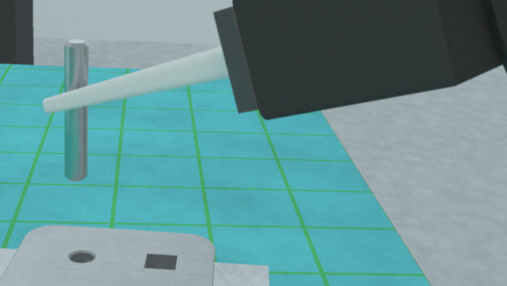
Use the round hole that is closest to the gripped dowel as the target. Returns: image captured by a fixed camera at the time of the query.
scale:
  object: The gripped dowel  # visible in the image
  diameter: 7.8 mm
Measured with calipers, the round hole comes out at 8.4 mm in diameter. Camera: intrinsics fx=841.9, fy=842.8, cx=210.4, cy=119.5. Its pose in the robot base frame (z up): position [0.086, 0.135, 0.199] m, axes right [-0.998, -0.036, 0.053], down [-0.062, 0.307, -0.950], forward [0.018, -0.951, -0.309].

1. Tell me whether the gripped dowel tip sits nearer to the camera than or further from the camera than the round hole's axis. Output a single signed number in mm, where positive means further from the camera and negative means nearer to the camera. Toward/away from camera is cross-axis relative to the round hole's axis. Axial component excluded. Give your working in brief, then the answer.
Tip at [76, 178], round hole at [82, 256]
Gap along the axis ≈ 30.5 mm
Pushed straight in, it lands at [75, 258]
Its miss has a component of 1.9 px nearer to the camera
Scale that way ≈ 1.32 px/mm
Offset = 1.9 / 1.32 = 1.4 mm
Answer: -1.4

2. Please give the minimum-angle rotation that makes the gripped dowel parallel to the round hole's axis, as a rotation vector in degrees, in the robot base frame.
[0, 0, 0]

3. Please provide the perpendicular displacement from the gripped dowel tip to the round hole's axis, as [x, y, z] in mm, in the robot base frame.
[-1.9, -1.8, 0.0]

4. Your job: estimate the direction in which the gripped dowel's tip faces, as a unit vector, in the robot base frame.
[0.00, 0.00, -1.00]

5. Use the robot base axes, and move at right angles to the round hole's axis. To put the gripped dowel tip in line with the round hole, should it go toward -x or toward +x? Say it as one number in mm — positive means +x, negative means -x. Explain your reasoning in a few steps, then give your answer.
Move to the right ≈ 2.2 mm, along [-0.98, -0.18, 0.00]
Move further from the camera ≈ 1.4 mm, along [0.18, -0.98, 0.00]
x: 2.2 × -0.98 + 1.4 × 0.18 = -1.9 mm
Answer: -1.9
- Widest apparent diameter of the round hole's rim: 24 px
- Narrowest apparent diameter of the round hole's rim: 11 px
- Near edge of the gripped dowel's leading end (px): [76, 181]
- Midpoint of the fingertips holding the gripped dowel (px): [65, 101]
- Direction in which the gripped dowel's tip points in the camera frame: [-0.05, 0.95, 0.31]
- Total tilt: 0°
